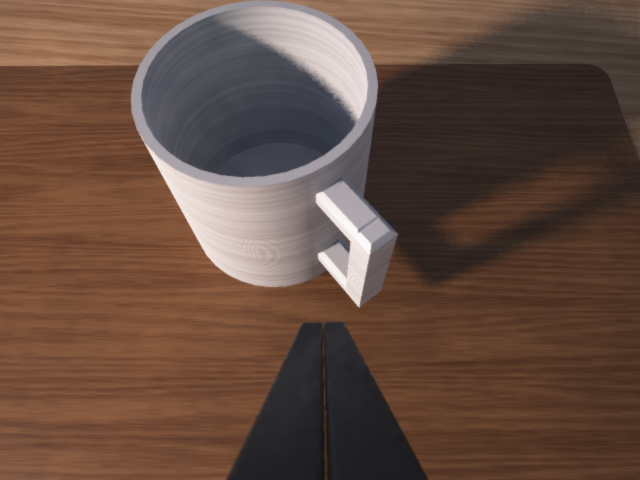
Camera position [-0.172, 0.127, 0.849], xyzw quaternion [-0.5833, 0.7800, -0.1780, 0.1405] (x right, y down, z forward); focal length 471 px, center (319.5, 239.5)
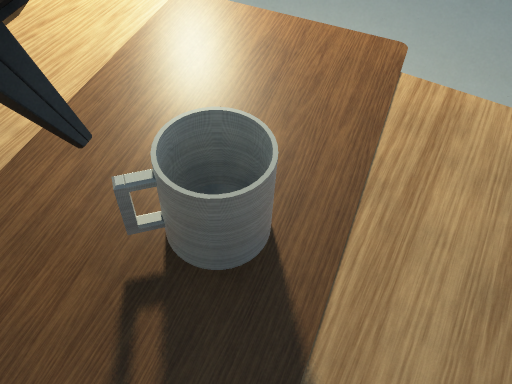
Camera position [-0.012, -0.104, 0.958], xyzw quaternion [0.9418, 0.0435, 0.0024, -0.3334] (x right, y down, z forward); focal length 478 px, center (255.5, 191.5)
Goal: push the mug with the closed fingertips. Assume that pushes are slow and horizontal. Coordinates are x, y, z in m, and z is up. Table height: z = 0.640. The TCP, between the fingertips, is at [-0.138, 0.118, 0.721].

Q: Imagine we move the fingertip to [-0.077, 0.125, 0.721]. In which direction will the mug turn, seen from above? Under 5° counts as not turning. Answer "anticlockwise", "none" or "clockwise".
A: clockwise
